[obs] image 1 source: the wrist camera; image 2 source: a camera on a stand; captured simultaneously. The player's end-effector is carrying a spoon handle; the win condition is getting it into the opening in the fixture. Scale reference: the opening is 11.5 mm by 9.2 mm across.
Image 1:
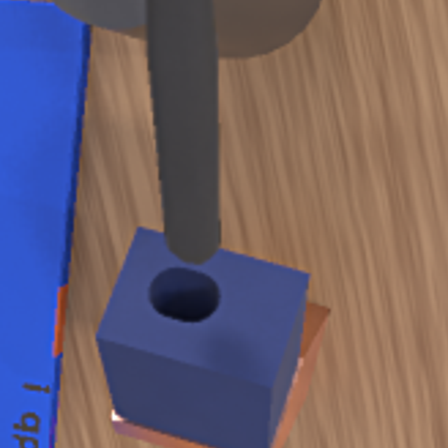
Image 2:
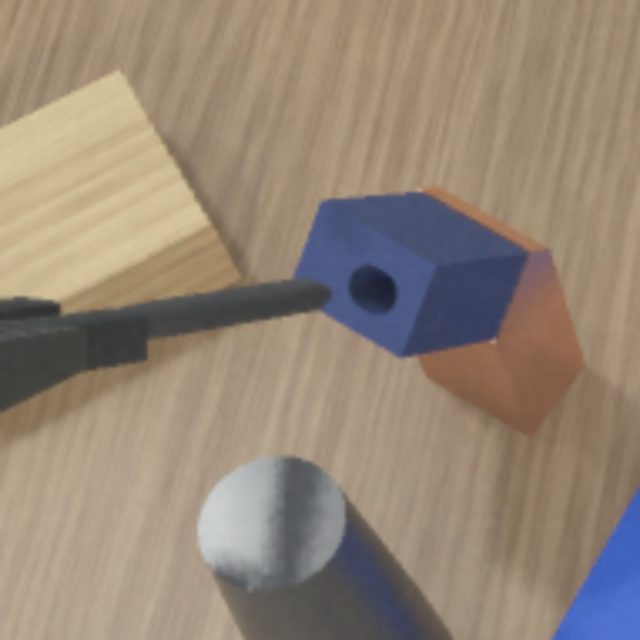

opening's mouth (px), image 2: (372, 290)
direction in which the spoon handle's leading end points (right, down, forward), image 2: [0.36, -0.15, 0.92]

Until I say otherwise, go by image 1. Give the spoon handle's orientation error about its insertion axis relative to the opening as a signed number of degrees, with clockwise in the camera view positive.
-6°

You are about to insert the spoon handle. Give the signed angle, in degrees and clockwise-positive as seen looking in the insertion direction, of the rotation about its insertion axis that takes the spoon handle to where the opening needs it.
+6°
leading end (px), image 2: (321, 292)

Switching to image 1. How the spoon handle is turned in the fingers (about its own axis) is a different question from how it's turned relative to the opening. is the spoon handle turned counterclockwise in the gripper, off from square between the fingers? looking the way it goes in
no
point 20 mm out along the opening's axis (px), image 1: (179, 234)
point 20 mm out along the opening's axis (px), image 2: (315, 298)

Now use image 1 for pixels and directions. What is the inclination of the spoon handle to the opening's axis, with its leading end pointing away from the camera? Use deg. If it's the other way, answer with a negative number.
-1
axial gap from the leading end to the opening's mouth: 0.0151 m
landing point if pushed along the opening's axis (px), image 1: (196, 297)
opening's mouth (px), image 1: (184, 294)
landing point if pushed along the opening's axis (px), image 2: (364, 285)
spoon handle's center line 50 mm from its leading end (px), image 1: (181, 44)

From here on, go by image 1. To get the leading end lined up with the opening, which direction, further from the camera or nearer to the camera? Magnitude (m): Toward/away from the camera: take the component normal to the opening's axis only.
further, 0.0007 m
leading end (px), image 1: (193, 253)

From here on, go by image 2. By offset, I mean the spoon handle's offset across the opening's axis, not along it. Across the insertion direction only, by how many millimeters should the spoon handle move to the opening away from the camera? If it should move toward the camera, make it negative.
-1.7 mm

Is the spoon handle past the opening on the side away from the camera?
Yes
